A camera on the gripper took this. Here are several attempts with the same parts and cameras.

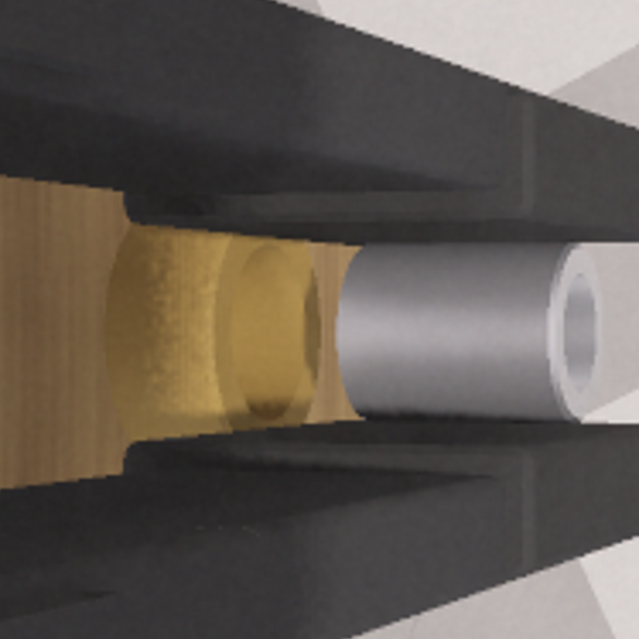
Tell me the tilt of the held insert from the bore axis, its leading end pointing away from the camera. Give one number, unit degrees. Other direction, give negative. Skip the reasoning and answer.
0
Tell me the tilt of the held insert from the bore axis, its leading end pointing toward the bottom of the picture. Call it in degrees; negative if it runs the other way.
0
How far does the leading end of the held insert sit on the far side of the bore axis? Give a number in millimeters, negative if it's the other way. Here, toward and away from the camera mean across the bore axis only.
0.0
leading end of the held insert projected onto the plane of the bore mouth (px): (270, 332)
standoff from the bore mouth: 7.9 mm

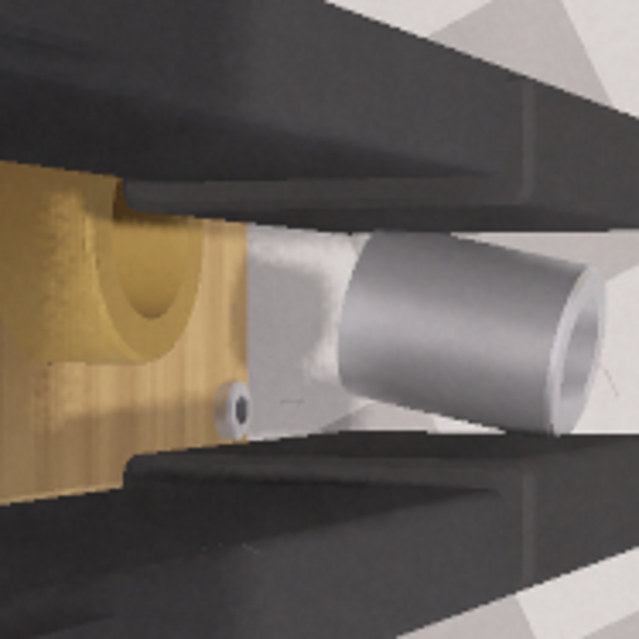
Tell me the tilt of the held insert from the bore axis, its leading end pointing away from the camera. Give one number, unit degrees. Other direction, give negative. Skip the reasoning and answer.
+1
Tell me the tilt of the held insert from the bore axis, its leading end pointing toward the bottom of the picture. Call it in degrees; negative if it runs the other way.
-12
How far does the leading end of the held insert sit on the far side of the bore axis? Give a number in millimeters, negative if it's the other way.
-0.2
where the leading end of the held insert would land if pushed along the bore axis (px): (151, 309)
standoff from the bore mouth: 17.1 mm

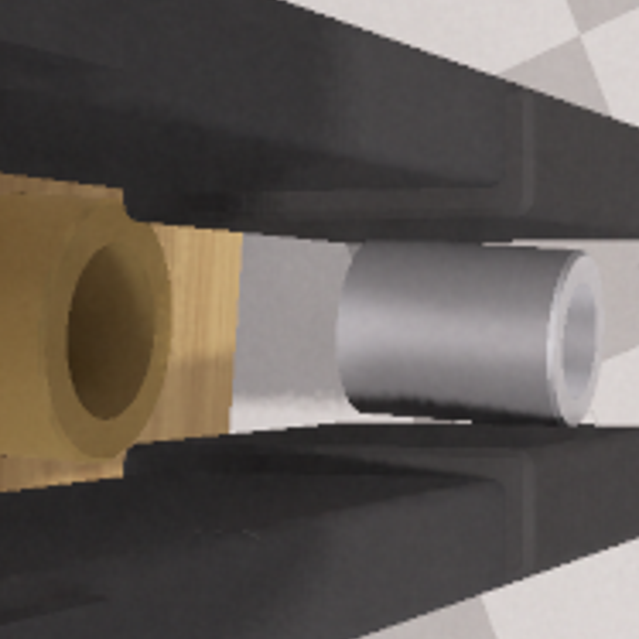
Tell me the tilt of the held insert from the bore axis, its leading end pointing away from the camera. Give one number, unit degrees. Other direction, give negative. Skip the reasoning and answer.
0
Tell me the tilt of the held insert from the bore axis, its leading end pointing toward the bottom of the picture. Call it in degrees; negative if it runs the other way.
0
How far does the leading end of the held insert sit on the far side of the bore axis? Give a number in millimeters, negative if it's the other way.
+3.4
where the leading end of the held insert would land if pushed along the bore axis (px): (137, 308)
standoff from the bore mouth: 18.6 mm

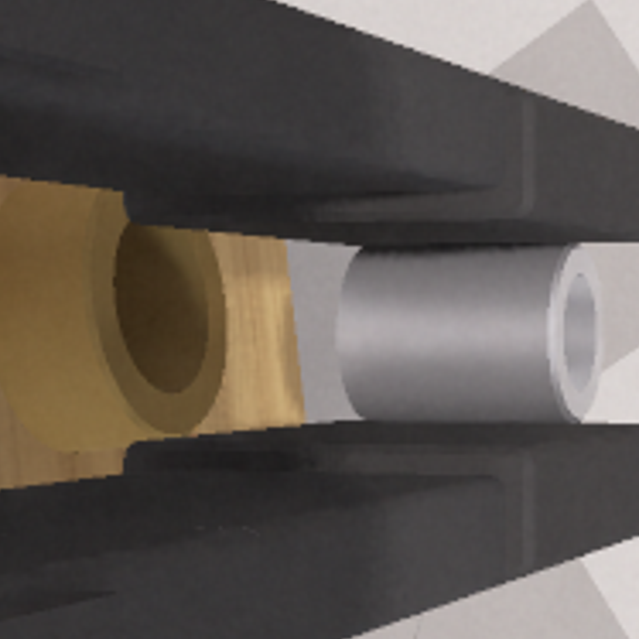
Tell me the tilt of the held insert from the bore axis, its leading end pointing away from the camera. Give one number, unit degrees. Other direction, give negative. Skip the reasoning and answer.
-1
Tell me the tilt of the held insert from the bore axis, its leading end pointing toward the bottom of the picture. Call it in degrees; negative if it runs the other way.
-7
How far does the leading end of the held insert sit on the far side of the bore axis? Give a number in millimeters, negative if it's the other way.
+9.2
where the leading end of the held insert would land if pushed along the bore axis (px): (232, 351)
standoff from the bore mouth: 11.1 mm

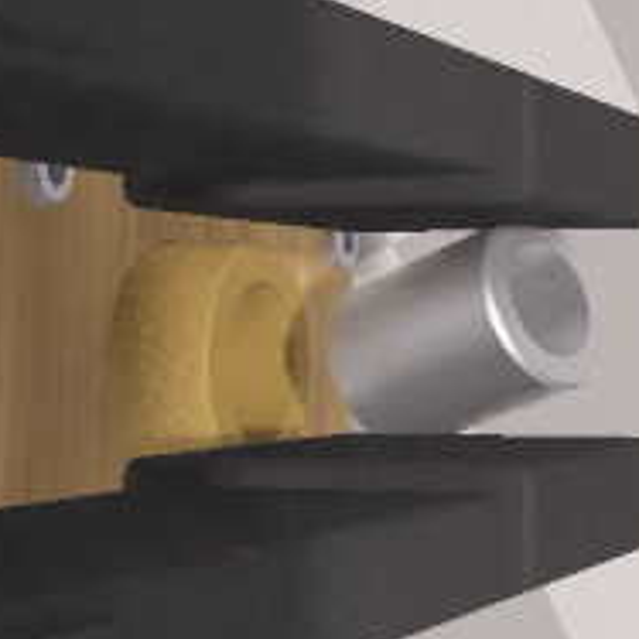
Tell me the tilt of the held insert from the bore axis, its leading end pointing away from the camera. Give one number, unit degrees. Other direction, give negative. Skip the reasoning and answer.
+23
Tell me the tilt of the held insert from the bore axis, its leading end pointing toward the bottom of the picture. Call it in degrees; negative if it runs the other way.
+17
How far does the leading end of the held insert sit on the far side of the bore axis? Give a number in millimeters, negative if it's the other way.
-6.2
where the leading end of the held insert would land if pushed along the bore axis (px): (226, 364)
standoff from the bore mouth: 13.3 mm

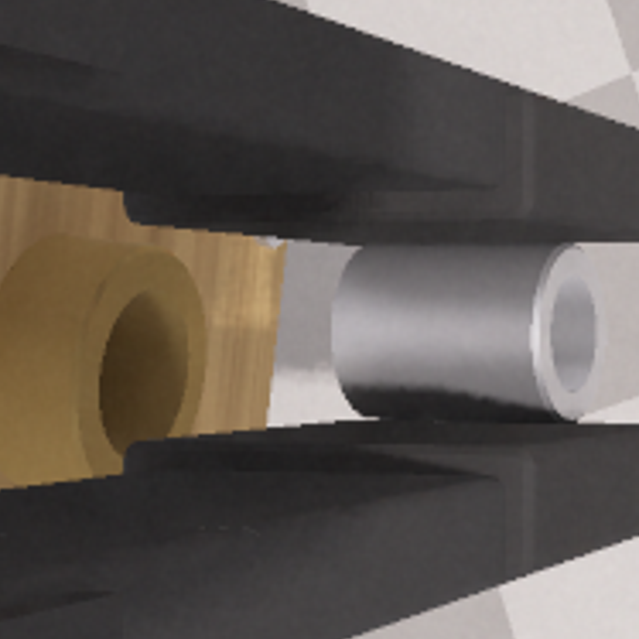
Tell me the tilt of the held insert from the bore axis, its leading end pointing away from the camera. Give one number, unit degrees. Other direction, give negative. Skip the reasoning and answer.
+5
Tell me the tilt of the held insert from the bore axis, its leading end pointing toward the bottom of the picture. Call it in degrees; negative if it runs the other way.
+6
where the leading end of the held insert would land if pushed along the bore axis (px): (154, 302)
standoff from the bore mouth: 18.0 mm

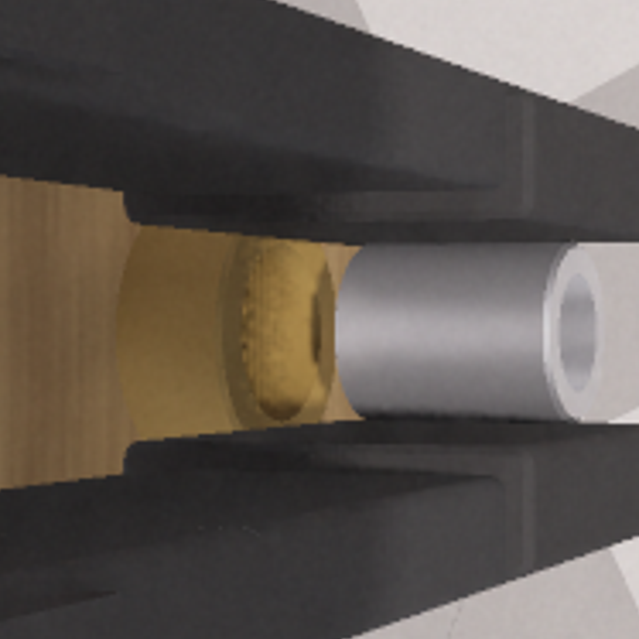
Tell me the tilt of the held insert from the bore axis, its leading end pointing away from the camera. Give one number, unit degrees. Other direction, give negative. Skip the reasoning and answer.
0
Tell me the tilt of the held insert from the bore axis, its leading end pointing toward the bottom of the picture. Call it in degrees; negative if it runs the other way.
0
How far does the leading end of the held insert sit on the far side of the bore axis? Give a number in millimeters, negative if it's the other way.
0.0
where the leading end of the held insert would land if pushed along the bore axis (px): (282, 332)
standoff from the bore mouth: 7.1 mm

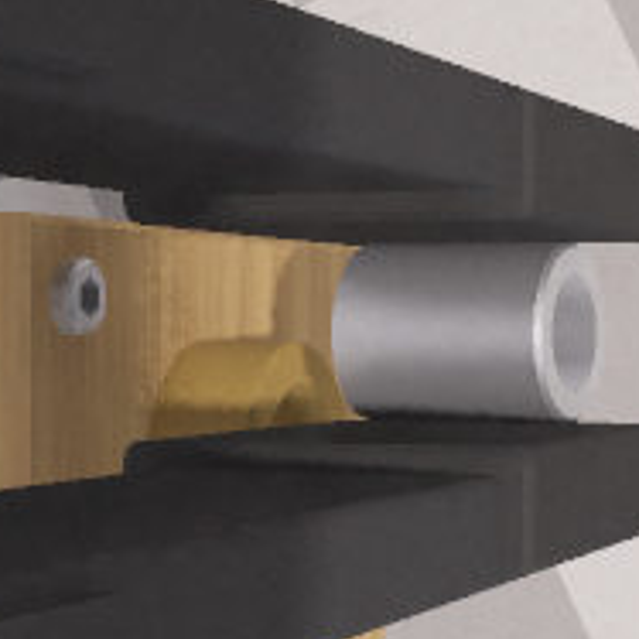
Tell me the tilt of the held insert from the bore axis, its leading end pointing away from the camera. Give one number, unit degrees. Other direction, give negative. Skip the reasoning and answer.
+6
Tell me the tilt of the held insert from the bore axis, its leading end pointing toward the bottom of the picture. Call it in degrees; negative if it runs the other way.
0
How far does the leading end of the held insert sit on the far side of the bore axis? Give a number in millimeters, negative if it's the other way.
-6.3
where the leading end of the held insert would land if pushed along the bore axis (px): (268, 332)
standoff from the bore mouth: 8.2 mm
